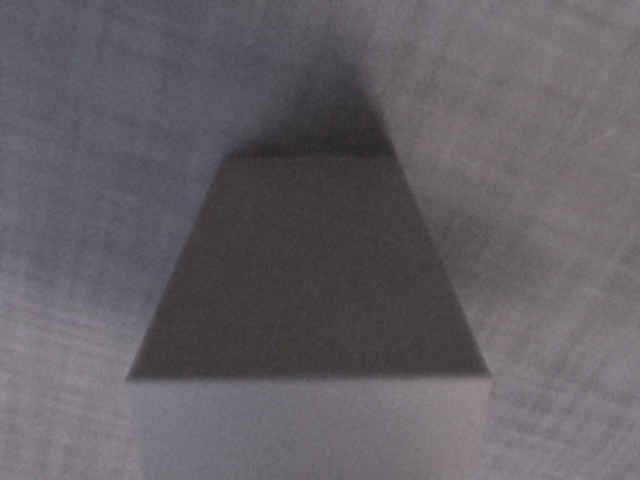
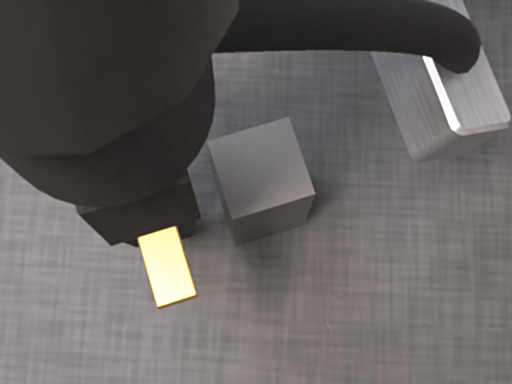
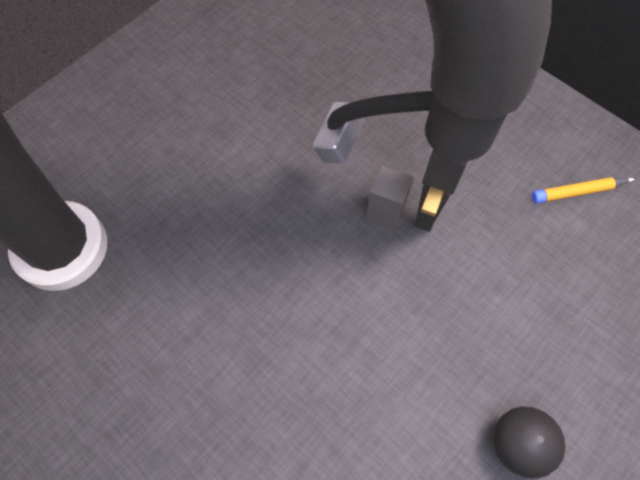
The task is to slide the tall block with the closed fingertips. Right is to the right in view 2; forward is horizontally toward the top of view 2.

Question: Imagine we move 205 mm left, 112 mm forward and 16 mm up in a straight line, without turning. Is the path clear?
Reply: No
